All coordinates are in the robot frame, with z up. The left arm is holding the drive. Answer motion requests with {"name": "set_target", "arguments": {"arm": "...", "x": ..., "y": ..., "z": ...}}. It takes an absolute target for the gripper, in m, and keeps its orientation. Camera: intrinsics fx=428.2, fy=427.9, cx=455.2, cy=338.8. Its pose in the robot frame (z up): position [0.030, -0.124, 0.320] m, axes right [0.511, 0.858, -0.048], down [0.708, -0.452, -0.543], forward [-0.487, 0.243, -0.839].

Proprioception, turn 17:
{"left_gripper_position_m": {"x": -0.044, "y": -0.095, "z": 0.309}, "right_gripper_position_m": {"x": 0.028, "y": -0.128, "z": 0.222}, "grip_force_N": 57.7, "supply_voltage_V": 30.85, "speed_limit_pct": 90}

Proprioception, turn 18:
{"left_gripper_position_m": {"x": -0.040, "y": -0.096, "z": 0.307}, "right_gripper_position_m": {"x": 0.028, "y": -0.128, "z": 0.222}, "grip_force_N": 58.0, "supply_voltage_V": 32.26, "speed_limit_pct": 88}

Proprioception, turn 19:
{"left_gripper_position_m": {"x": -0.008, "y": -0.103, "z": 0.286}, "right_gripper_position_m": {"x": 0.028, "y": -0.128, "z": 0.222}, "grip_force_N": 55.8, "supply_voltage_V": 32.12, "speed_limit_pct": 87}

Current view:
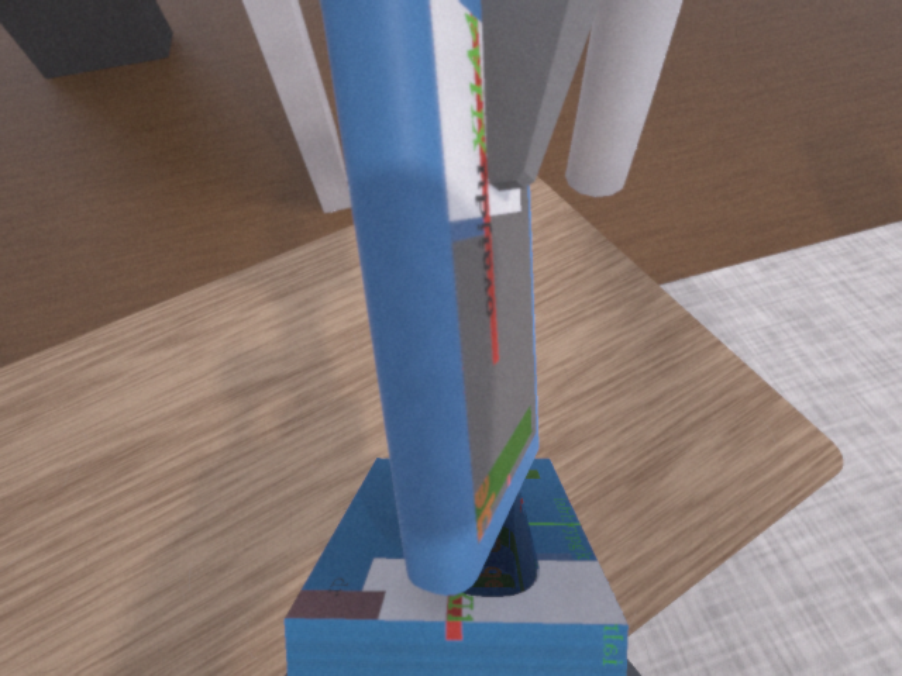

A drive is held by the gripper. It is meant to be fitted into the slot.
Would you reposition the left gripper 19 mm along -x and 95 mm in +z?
{"name": "set_target", "arguments": {"arm": "left", "x": -0.027, "y": -0.103, "z": 0.381}}

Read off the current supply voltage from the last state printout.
32.12 V

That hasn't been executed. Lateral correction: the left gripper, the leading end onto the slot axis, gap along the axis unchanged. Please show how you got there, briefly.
Now at {"x": -0.008, "y": -0.103, "z": 0.286}
Move by {"x": -0.004, "y": 0.003, "z": -0.006}
x: -0.008 - 0.004 = -0.012
y: -0.103 + 0.003 = -0.100
z: 0.286 - 0.006 = 0.280
Answer: {"name": "set_target", "arguments": {"arm": "left", "x": -0.012, "y": -0.100, "z": 0.280}}
